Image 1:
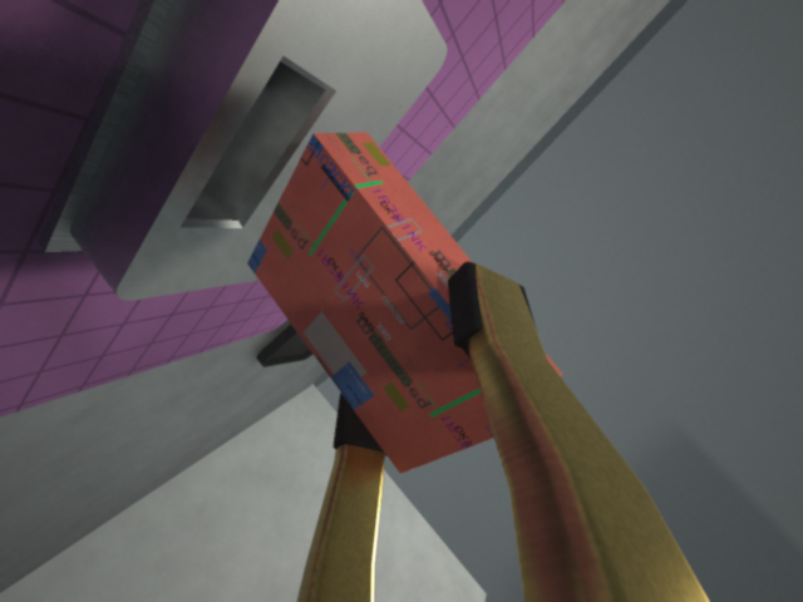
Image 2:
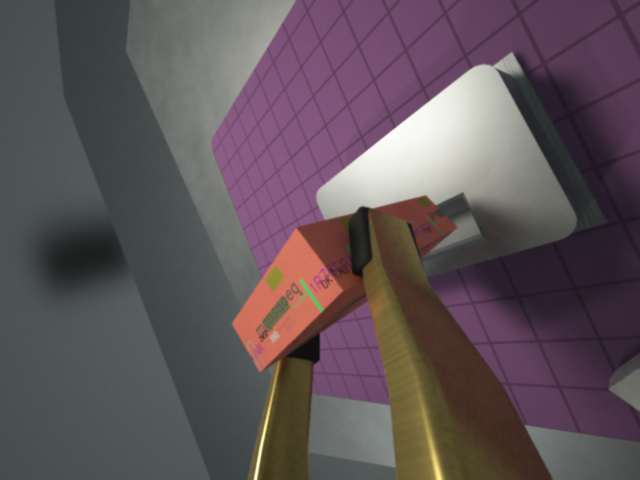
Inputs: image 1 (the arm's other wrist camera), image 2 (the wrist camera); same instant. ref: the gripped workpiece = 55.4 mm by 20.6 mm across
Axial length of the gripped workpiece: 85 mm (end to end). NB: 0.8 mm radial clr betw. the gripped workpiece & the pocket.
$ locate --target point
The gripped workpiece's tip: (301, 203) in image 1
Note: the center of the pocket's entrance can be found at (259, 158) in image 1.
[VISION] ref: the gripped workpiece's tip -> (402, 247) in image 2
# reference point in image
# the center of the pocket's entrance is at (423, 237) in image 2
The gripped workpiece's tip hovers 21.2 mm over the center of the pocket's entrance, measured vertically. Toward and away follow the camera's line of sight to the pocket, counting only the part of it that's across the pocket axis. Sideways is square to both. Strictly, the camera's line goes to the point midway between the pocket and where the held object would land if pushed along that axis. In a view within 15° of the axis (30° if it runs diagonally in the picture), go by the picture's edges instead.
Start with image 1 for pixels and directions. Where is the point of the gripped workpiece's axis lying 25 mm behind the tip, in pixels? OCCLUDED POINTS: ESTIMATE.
(349, 265)

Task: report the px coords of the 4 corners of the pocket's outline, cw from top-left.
(284, 65), (329, 94), (241, 224), (188, 222)

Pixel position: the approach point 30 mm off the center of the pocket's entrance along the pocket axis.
(318, 224)

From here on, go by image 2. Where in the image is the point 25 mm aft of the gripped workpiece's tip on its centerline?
(377, 259)

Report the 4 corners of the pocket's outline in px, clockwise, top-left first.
(378, 236), (461, 197), (481, 238), (393, 268)

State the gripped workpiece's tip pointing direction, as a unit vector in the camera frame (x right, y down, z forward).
[0.65, -0.19, 0.74]

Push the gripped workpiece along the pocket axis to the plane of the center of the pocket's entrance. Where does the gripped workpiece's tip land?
(422, 237)

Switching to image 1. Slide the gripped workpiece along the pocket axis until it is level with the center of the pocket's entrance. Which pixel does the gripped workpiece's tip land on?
(260, 156)

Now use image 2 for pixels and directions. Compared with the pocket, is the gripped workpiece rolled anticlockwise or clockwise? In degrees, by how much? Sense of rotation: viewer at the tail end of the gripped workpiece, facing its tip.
18° anticlockwise

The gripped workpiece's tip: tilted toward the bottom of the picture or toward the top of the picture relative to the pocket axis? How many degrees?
0°

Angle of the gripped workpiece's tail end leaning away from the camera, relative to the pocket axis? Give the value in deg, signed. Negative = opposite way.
-5

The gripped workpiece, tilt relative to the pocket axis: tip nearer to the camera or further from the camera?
Further

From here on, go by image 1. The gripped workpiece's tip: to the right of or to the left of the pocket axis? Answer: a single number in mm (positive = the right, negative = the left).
+0.6
